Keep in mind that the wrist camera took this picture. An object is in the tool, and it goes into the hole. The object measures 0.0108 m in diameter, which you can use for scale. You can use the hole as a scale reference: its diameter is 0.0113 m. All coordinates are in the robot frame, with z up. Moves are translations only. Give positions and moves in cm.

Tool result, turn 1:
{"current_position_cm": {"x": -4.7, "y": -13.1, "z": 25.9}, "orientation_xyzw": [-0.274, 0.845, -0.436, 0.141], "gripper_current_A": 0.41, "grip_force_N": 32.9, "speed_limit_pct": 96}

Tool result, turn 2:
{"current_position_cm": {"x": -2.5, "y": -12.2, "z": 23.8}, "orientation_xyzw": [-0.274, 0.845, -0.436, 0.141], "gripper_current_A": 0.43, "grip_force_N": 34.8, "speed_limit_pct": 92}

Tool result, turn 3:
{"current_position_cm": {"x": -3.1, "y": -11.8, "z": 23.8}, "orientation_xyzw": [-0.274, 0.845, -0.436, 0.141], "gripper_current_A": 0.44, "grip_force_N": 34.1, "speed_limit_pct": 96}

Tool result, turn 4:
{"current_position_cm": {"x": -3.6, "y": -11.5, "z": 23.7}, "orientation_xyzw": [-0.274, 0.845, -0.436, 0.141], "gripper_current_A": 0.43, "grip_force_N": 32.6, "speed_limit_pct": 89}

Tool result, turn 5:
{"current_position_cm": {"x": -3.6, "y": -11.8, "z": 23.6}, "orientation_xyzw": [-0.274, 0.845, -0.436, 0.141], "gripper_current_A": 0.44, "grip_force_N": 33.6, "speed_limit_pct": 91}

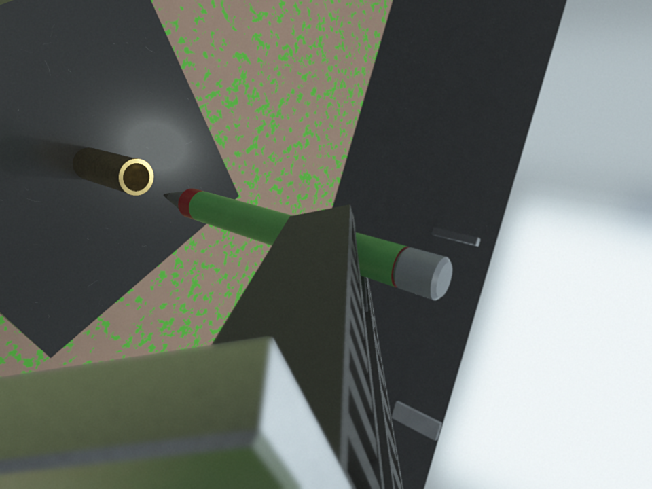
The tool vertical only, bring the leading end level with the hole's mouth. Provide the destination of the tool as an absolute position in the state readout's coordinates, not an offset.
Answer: {"x": -3.6, "y": -11.8, "z": 22.2}
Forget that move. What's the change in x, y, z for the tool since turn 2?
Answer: {"x": -1.1, "y": 0.4, "z": -0.2}
